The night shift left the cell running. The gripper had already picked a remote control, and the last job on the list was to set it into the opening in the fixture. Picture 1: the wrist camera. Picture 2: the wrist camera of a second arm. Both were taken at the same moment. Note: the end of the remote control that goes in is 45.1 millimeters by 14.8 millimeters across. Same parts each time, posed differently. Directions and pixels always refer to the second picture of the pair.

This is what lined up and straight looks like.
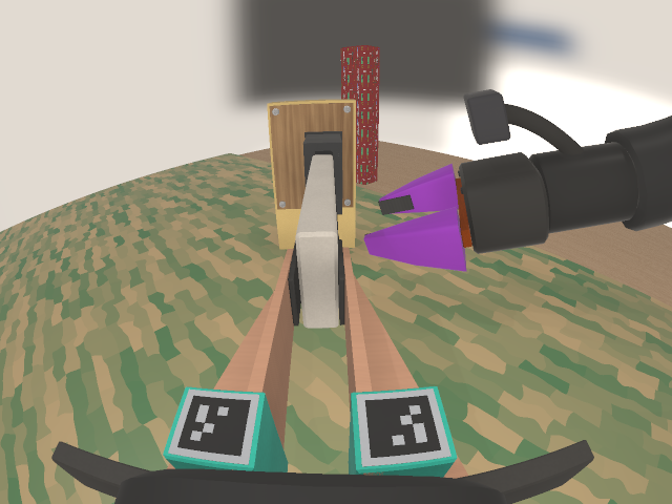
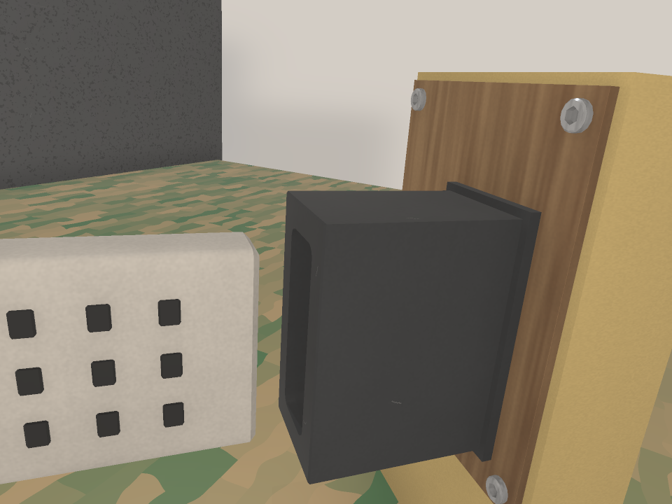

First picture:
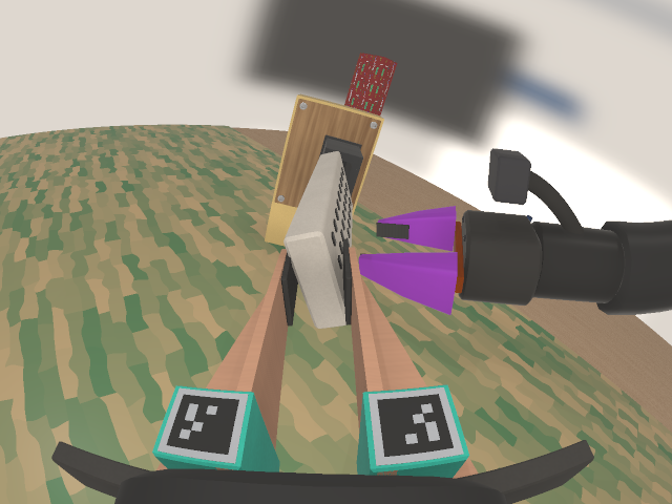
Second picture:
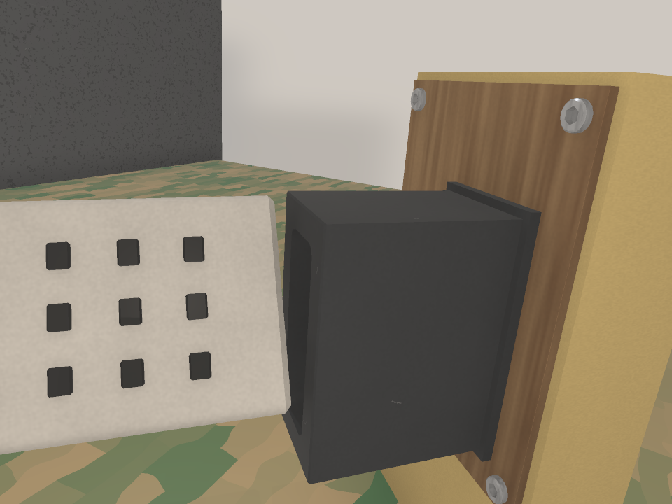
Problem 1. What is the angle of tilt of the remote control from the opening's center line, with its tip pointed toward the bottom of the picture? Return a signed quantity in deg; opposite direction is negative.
-0.1
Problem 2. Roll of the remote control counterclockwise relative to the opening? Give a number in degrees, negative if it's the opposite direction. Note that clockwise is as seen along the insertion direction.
29.1
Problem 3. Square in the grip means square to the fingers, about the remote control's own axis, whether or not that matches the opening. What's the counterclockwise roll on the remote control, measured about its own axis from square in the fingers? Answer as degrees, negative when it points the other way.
12.7
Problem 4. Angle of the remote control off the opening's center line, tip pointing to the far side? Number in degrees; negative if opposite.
-3.7
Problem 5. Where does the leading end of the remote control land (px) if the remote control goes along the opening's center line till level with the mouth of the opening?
(298, 301)
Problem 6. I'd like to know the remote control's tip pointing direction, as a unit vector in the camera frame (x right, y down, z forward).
[0.96, -0.05, 0.27]
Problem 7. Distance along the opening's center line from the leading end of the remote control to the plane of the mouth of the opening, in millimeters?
4.5 mm

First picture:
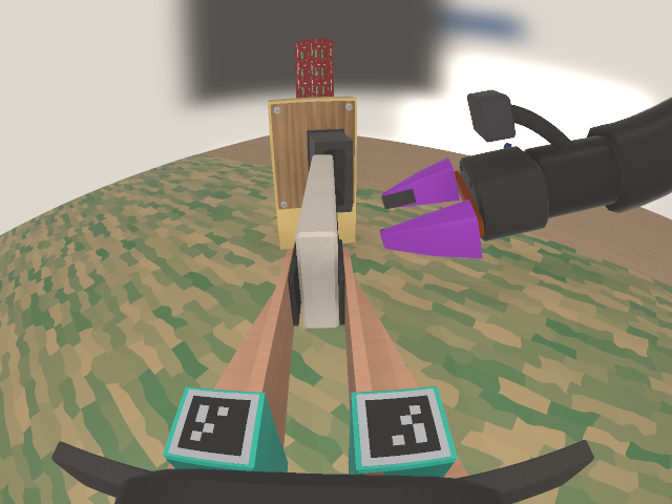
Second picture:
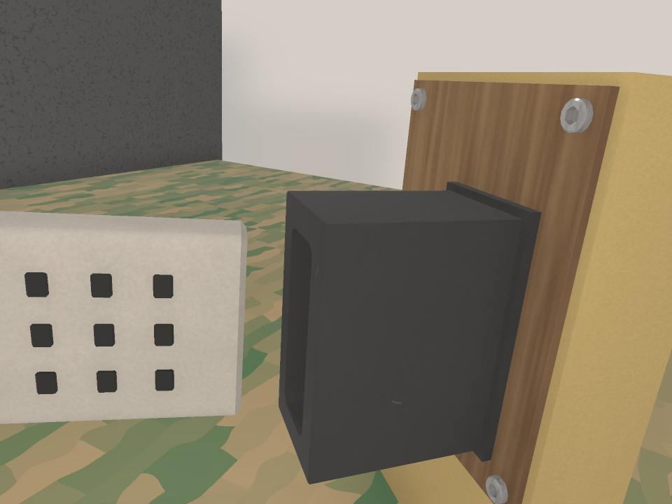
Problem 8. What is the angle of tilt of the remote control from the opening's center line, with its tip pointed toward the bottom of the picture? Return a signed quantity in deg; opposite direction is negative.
5.2
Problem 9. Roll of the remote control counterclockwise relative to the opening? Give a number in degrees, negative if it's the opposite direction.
0.0
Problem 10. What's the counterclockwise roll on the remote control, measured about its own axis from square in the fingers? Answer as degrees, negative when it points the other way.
0.0
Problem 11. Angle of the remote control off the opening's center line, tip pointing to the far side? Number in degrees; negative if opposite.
-7.0
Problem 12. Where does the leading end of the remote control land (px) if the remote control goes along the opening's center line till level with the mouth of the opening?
(285, 315)
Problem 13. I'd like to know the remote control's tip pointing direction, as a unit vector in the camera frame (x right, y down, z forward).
[0.98, 0.03, 0.20]
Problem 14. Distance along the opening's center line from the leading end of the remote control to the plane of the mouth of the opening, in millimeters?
10.3 mm

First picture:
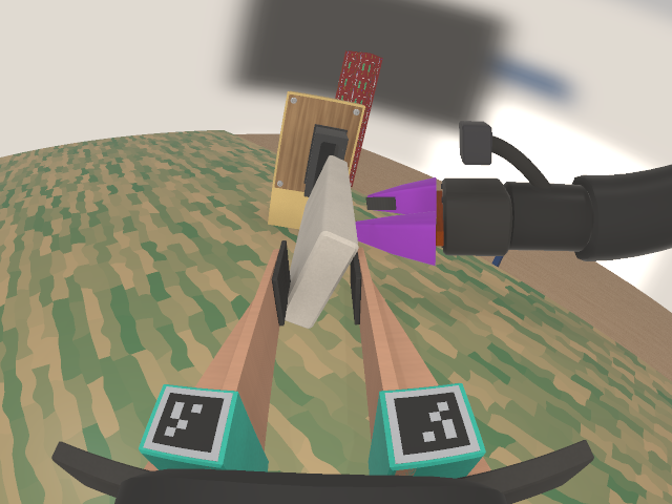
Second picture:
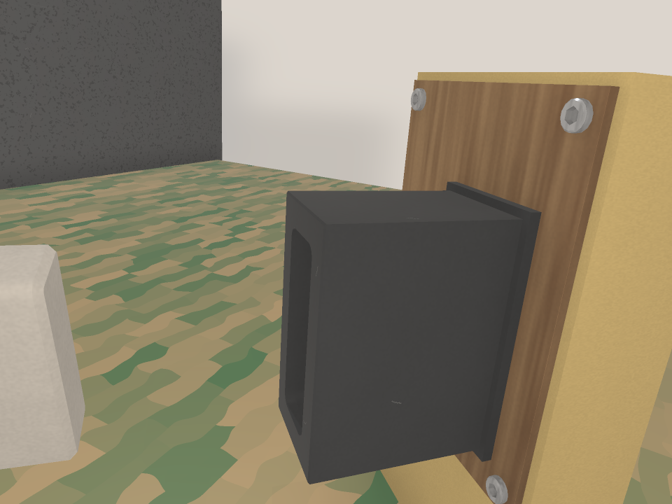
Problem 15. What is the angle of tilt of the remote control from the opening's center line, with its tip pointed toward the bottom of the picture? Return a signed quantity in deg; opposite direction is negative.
1.2
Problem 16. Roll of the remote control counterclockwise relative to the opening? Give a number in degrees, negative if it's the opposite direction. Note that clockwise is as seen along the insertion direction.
-14.0
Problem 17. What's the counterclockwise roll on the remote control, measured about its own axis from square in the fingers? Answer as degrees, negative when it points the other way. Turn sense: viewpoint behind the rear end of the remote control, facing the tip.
-26.4
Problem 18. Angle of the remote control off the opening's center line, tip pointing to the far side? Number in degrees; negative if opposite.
-2.1
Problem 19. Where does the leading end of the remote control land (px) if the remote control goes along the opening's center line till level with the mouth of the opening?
(296, 335)
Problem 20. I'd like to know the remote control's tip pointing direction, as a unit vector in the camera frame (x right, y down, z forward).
[0.95, -0.03, 0.30]
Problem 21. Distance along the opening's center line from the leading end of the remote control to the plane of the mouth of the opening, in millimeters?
46.1 mm

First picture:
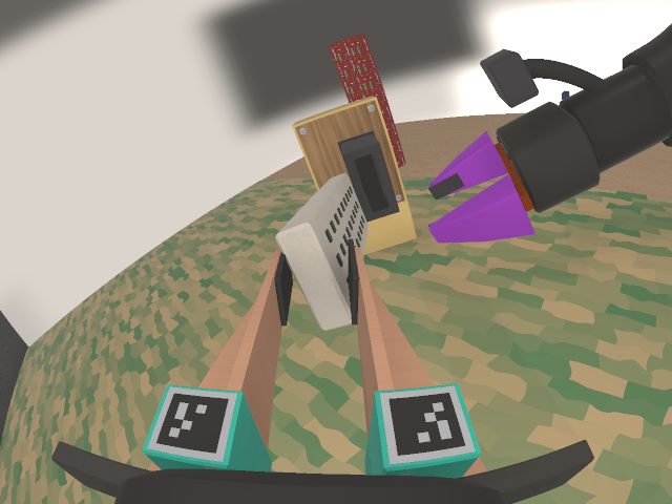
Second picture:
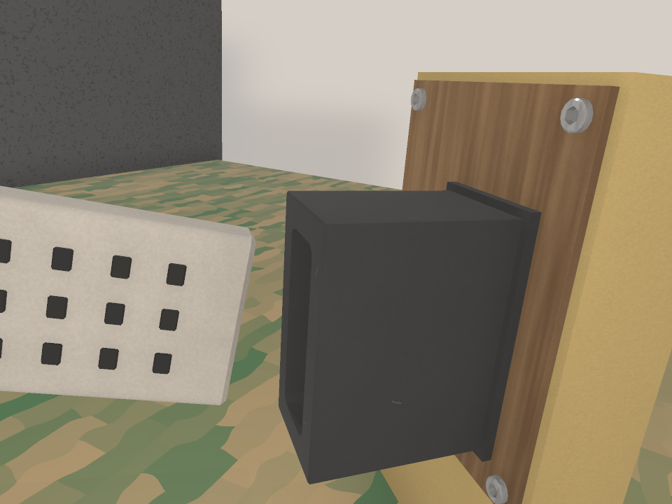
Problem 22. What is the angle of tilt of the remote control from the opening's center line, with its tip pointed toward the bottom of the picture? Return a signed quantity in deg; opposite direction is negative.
11.6
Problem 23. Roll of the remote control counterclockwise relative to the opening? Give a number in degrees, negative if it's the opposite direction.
4.0
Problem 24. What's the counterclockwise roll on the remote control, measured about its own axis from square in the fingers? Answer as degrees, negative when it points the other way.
21.9
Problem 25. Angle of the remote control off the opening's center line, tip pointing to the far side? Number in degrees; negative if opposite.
-1.0
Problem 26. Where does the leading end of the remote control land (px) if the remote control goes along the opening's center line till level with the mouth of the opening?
(274, 313)
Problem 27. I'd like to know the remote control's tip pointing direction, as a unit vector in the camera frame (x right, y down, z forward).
[0.95, 0.15, 0.29]
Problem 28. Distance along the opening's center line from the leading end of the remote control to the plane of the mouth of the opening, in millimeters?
9.5 mm
